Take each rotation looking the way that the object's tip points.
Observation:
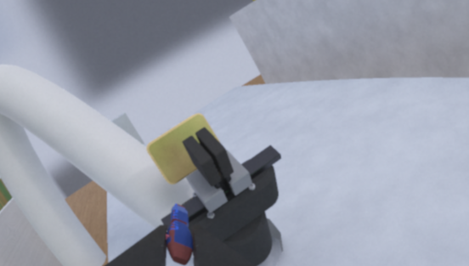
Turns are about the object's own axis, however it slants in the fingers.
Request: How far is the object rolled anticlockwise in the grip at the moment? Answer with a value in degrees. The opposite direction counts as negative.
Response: -24
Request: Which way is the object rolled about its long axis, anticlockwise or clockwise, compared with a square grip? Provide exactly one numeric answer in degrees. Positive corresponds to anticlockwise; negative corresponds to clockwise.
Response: -24
